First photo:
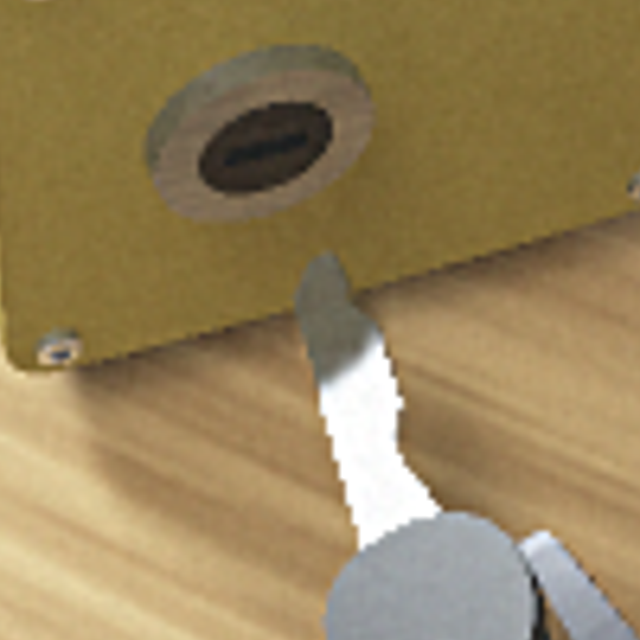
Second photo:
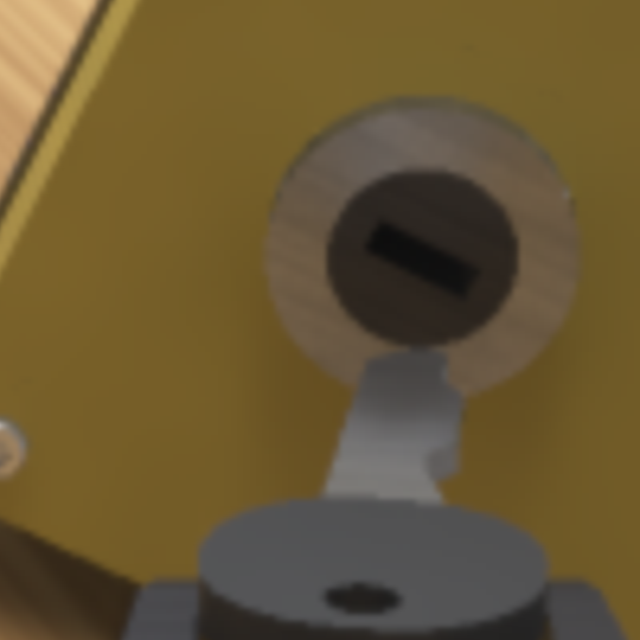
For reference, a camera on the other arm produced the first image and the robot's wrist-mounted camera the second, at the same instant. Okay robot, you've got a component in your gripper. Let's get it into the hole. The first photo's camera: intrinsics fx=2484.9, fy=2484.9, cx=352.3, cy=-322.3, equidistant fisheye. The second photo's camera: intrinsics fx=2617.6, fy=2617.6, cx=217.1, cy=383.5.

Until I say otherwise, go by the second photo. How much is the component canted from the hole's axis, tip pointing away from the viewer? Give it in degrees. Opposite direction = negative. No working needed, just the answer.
6.3
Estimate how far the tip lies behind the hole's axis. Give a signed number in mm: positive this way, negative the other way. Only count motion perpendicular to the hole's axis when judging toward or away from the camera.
2.6
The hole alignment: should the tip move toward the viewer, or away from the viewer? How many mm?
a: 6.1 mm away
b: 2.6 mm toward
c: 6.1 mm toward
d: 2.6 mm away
b
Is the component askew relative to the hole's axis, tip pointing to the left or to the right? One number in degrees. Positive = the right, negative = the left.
5.0
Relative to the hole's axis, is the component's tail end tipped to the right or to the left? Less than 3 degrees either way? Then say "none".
Left
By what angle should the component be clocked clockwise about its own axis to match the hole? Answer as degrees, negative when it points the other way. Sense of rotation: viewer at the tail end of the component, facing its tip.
26.5
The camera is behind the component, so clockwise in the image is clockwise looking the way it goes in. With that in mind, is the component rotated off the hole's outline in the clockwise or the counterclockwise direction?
It's rotated off in the counterclockwise direction.
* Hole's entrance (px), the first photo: (266, 148)
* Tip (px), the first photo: (325, 261)
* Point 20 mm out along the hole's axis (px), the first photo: (341, 315)
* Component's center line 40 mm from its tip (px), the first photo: (437, 631)
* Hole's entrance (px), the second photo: (422, 259)
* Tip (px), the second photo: (427, 363)
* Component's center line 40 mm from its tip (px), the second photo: (369, 593)
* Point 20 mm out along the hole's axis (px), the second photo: (426, 373)
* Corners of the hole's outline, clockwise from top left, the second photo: (380, 218), (482, 268), (463, 299), (362, 249)
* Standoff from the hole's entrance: 12.6 mm
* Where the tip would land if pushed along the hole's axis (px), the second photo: (425, 293)
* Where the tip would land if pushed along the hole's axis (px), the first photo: (279, 158)
